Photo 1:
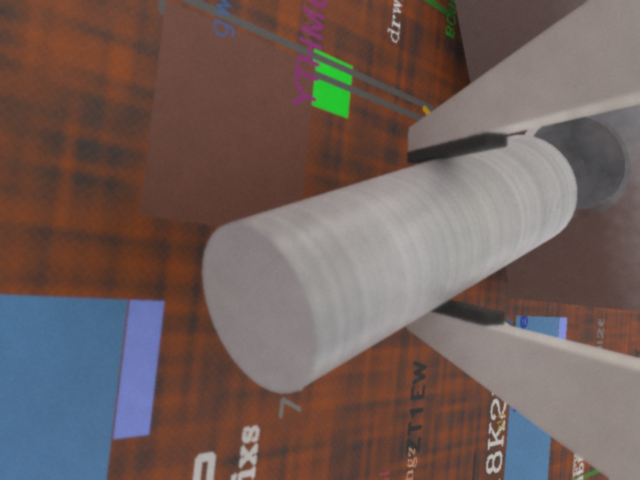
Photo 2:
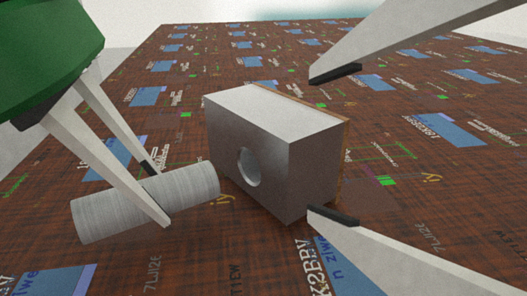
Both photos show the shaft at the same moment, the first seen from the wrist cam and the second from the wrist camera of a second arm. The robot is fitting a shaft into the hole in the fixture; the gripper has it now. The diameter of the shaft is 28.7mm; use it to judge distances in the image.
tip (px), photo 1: (521, 190)
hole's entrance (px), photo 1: (570, 165)
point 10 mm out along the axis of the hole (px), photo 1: (555, 176)
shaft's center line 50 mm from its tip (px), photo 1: (403, 243)
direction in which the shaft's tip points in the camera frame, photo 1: [0.71, -0.27, 0.66]
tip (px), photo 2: (212, 178)
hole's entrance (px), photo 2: (248, 166)
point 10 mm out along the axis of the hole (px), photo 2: (237, 171)
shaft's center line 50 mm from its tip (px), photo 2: (142, 201)
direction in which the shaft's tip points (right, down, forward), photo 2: [0.86, -0.26, 0.44]
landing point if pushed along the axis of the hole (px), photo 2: (246, 165)
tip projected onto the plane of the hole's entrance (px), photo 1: (569, 156)

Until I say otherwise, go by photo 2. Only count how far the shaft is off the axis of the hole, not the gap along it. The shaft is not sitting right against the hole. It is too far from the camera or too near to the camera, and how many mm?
Too far from the camera, by 2.1 mm.

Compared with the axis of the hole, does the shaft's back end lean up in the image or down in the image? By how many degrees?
up, 4 degrees

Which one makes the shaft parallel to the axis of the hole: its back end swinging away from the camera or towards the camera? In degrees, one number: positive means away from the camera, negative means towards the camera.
-6

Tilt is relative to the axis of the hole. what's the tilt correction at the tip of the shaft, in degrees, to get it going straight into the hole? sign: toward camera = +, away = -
-6°
